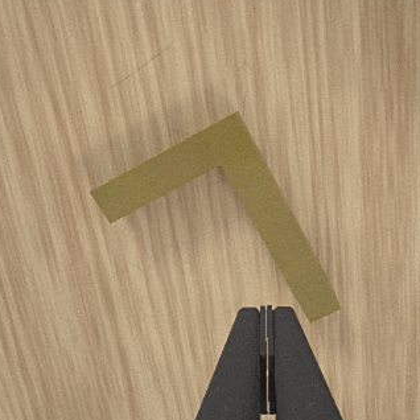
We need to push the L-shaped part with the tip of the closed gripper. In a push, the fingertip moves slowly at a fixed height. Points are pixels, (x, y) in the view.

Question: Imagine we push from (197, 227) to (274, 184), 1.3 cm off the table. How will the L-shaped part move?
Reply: It slides along with almost no turn.
